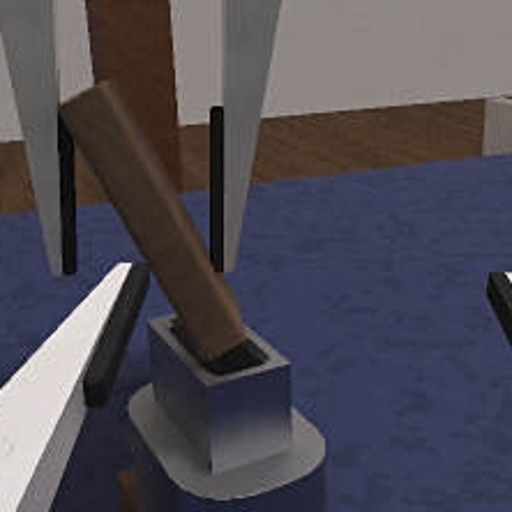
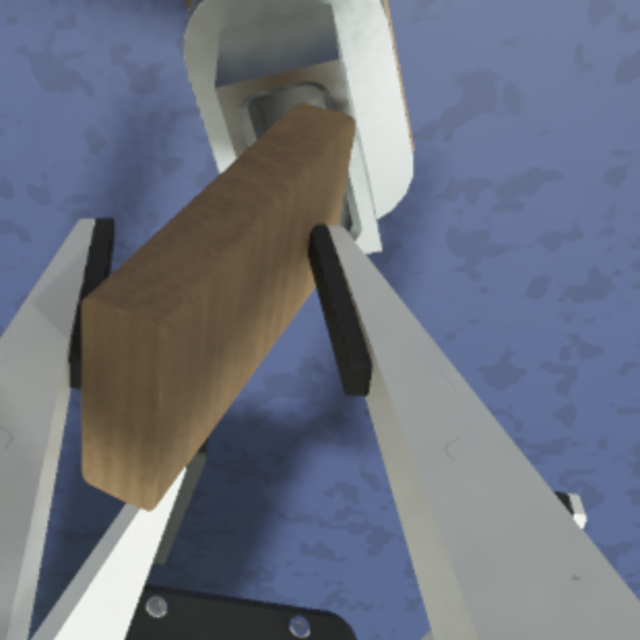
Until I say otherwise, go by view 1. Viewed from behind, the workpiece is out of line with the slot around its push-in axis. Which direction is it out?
Clockwise
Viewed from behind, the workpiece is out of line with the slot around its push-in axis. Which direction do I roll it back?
Counterclockwise
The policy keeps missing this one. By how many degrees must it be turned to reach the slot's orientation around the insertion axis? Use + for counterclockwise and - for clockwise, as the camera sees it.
19°
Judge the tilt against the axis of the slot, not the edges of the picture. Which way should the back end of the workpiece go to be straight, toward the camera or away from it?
Toward the camera, by 3°.
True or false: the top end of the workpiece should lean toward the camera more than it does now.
True
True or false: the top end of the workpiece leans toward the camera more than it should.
False
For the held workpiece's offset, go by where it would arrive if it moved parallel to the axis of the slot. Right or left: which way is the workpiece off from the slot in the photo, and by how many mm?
Right, 2 mm
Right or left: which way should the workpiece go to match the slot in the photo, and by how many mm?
Left, 2 mm
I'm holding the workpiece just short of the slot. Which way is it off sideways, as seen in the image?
Right.
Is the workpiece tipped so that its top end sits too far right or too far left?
left
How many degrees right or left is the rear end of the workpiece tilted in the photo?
24° left.
